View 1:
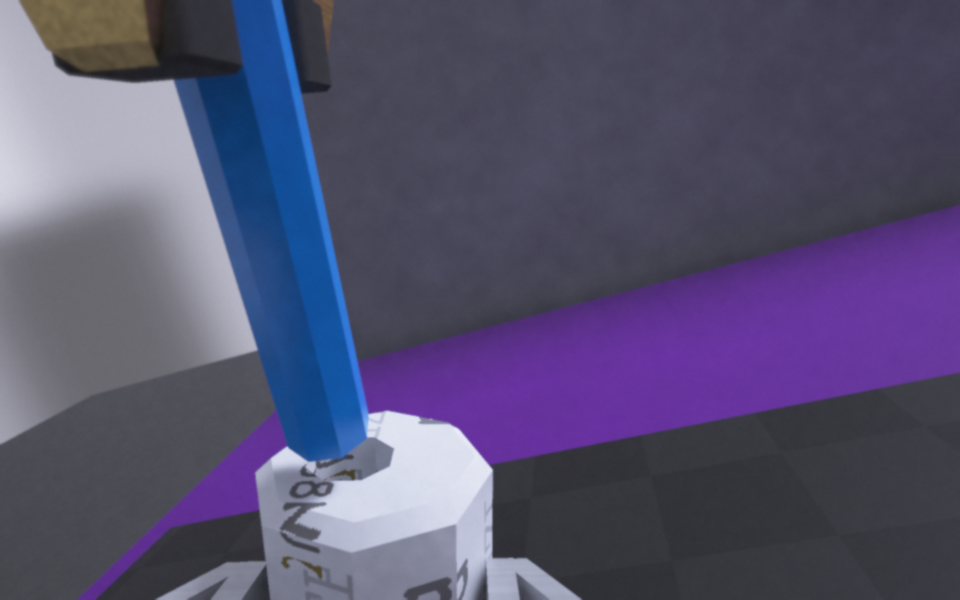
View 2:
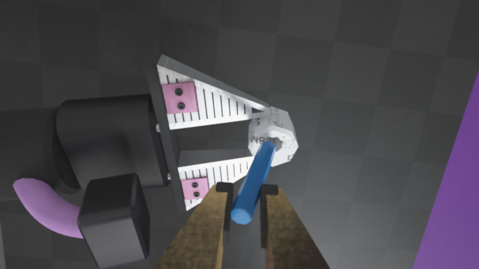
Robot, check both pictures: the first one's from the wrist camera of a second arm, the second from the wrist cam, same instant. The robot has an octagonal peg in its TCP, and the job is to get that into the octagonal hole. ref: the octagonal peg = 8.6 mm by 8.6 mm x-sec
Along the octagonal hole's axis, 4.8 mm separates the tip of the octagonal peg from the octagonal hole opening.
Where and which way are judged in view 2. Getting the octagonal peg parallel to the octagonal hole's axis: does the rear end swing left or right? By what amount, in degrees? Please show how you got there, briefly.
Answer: Tip at (268,147)
50 mm back along its center line: (243,209)
If it were straight, that would be at (273,218)
The difference has a component of 29.6 px left
At about 2.47 px/mm, that's 29.6 / 2.47 = 12.0 mm
Its rear end leans asin(12.0 / 50) = 14° that way, so its tip points right
Final answer: Right, 14°

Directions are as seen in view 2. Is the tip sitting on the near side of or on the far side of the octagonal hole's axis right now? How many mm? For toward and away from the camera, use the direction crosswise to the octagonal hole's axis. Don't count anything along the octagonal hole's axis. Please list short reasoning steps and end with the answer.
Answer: View 2: tip at (268,147), octagonal hole at (273,144)
View 1: tip at (330,435), octagonal hole at (351,457)
Let g be the gap along the axis, d the offset away from view 2's camera, and s the offset to the right in view 2
s ≈ -3.2 mm
In view 2 it looks 1.2 mm out along the axis: 0.56 g + 0.83 d + 0.01 s = 1.2
In view 1 it looks 2.7 mm out along the axis: 0.87 g - 0.07 d + 0.5 s = 2.7
Solving: g = 4.8 mm, d = -1.8 mm
Final answer: Near side, 1.8 mm

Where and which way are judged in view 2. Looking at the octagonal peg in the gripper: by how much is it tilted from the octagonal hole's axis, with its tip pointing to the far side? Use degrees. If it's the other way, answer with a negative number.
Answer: 5

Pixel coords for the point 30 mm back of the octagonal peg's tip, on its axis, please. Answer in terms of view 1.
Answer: (264,179)

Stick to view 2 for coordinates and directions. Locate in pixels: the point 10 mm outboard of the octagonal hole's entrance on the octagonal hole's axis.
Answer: (274,155)

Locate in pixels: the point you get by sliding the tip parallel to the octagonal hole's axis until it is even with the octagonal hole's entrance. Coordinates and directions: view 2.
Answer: (267,142)

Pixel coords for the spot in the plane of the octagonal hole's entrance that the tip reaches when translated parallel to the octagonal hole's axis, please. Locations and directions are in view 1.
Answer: (333,472)

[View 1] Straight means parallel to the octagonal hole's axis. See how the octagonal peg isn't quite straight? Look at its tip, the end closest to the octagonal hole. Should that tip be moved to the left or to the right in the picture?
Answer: Left

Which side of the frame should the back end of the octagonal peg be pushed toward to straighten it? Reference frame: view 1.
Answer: Right
